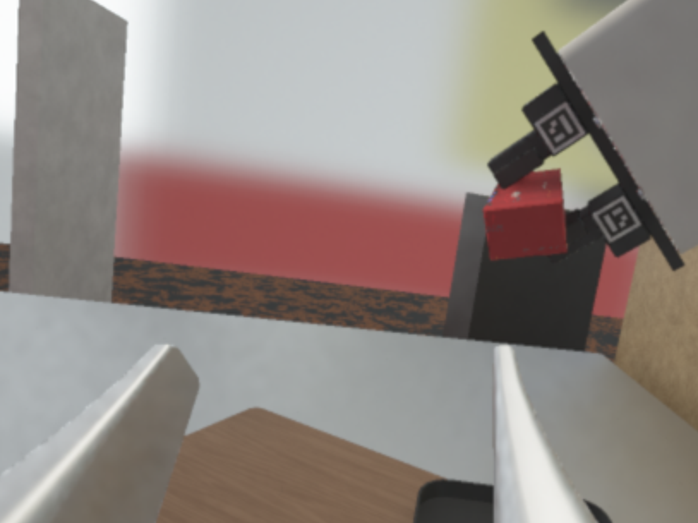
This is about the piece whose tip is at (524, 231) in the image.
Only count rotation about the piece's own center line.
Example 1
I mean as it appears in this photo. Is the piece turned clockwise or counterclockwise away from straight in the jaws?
clockwise
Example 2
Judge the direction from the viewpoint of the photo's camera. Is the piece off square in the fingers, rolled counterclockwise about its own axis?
no
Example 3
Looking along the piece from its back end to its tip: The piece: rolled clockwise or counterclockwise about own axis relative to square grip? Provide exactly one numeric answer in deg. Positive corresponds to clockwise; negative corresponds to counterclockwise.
-26
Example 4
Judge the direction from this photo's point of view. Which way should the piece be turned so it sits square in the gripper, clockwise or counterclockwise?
counterclockwise
